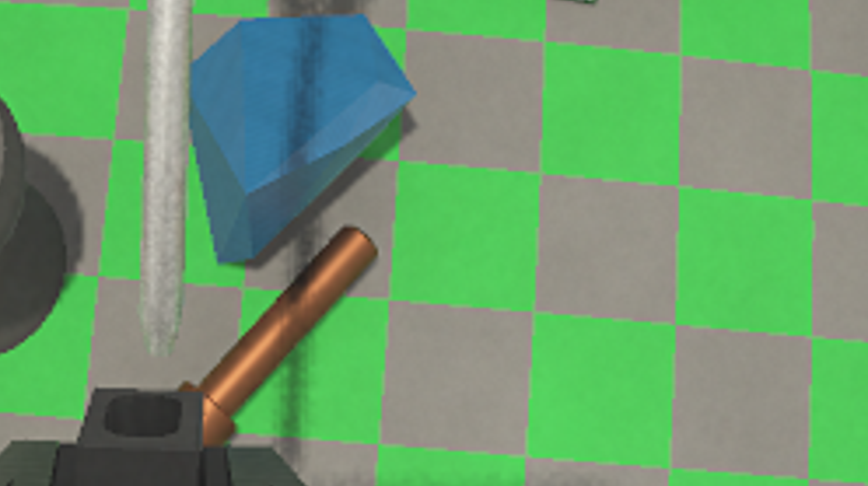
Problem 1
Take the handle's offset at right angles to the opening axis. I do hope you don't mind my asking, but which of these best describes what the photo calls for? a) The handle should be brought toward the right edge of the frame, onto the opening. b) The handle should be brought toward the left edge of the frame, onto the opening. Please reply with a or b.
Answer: b

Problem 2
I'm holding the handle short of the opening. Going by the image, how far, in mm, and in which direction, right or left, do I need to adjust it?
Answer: 1.4 mm, left

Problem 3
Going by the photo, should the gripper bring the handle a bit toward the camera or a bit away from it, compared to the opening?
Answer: A bit toward the camera, 18.7 mm.
